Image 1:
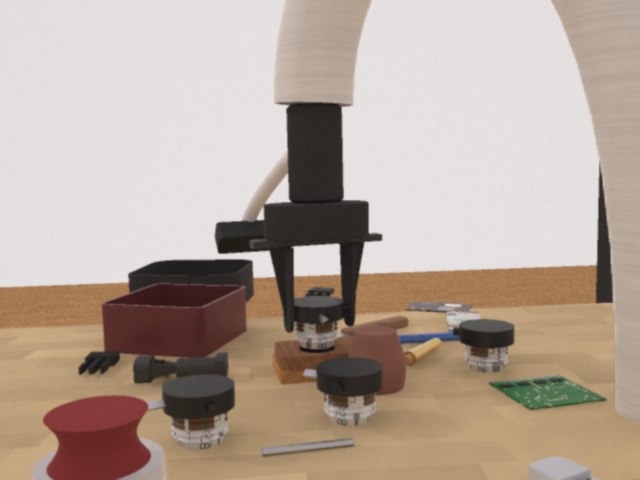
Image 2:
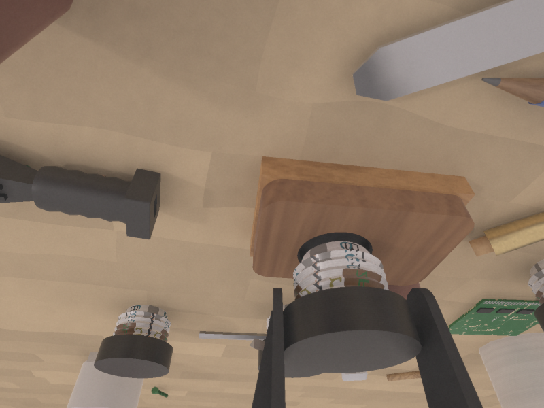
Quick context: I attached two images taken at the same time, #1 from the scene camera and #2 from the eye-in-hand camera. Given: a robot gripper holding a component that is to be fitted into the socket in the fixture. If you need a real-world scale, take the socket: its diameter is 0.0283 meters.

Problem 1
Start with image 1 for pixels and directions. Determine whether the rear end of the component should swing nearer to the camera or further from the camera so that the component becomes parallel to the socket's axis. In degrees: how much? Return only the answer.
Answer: 0 deg

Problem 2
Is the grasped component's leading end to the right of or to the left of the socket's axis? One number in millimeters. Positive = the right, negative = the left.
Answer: -0.1

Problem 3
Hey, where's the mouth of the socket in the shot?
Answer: (317, 347)

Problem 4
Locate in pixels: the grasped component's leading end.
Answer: (316, 344)

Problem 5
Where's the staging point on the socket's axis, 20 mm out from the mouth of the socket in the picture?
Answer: (316, 323)

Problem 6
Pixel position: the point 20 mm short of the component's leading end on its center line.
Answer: (316, 320)

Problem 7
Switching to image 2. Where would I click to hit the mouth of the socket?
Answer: (334, 254)

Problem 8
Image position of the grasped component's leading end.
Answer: (335, 260)

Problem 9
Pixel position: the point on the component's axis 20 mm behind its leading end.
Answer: (342, 308)

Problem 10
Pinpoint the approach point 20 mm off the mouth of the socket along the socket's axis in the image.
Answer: (341, 300)

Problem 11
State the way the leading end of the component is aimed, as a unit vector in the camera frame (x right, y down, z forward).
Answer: [0.00, -0.75, 0.66]

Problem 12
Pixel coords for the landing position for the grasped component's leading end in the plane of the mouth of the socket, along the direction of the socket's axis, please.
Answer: (334, 254)

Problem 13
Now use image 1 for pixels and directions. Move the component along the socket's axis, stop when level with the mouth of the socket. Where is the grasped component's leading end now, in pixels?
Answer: (316, 347)
